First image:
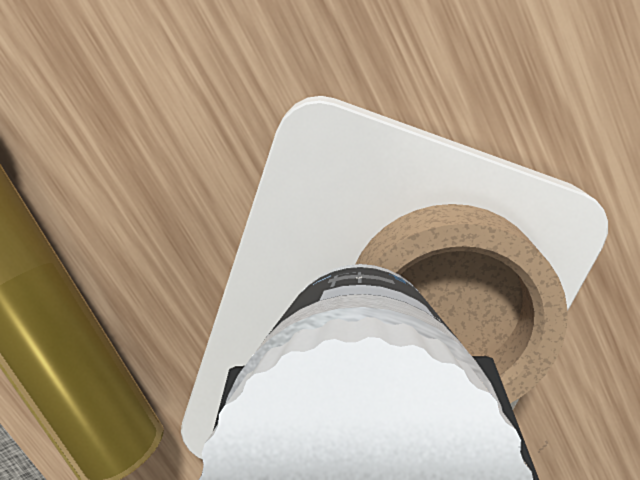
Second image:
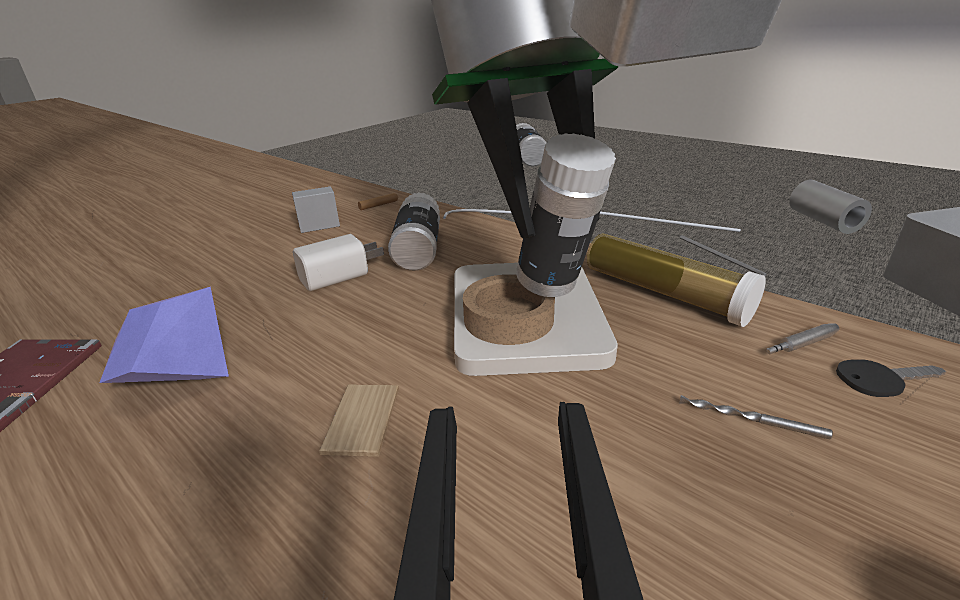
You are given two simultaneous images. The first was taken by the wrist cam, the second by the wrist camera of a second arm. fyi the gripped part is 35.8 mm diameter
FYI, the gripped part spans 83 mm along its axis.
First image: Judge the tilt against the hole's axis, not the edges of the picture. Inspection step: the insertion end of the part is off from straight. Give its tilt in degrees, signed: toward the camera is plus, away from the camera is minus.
-18°
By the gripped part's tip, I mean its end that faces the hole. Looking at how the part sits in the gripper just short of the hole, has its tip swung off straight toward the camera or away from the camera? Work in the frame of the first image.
Its tip has swung 18° away from the camera.
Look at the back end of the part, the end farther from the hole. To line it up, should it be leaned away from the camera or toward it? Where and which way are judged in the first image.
Away
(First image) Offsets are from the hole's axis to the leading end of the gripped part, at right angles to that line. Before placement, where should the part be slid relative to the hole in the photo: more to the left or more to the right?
It should be slid more to the right.
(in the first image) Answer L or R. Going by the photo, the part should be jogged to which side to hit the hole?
R
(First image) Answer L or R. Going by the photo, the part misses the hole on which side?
L
